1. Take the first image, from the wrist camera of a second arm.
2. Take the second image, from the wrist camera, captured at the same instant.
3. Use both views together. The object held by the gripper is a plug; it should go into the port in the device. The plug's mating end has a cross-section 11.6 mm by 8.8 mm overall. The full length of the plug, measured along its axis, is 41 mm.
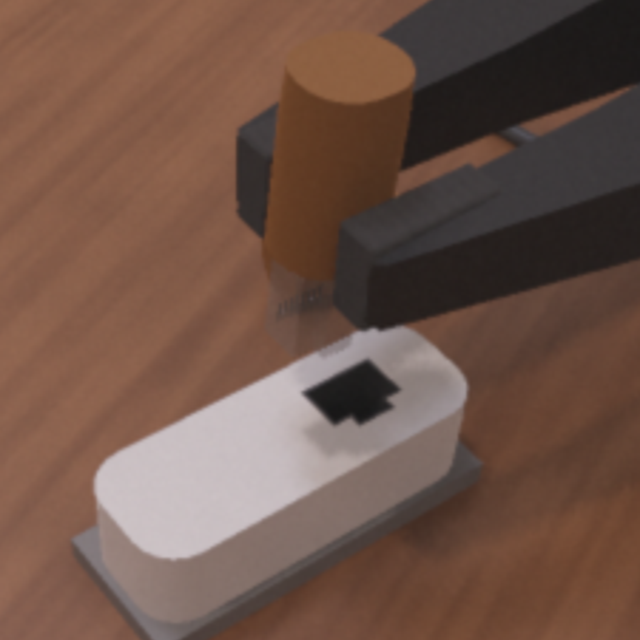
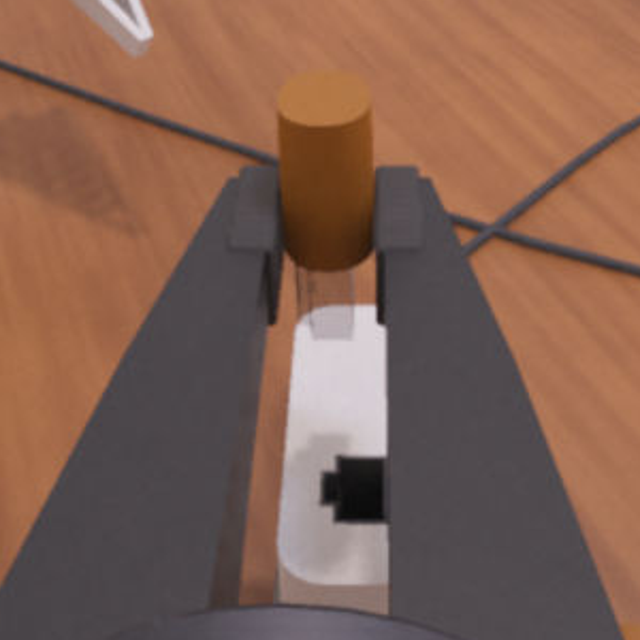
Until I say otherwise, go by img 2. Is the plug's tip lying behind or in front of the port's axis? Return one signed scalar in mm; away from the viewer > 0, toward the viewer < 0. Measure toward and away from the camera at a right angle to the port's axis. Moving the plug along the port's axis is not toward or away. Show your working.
Img 2: tip at [333, 314], port at [361, 488]
Img 1: tip at [312, 329], port at [351, 391]
Let g be the gap along the axis, d the offset away from img 2's camera, and s the offset to the right in img 2
s ≈ -3.9 mm
In img 2 it looks 25.8 mm out along the axis: 0.67 g + 0.74 d + 0.01 s = 25.8
In img 1 it looks 7.8 mm out along the axis: 0.69 g - 0.51 d + 0.51 s = 7.8
Solving: g = 24.0 mm, d = 13.2 mm
Answer: 13.2
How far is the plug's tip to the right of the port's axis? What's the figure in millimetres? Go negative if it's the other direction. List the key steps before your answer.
Tip at [333, 314], port at [361, 488]
Gap along the axis ≈ 24.0 mm
Pushed straight in, it lands at [336, 427]
Its miss has a component of 23.9 px to the left
Scale that way ≈ 6.08 px/mm
Offset = 23.9 / 6.08 = 3.9 mm
Answer: -3.9
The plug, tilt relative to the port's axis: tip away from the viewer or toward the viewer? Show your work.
If it were straight, the plug would be seen about 50° from end-on
It's seen about 47° from end-on
Its top leans 50 - 47 = 3° toward the viewer, so its tip points away from the viewer
Answer: away
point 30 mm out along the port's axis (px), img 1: [368, 244]
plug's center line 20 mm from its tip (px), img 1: [329, 214]
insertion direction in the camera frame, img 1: [-0.06, 0.60, 0.80]
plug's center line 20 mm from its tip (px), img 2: [329, 215]
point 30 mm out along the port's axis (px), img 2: [359, 340]
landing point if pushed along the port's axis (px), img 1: [302, 443]
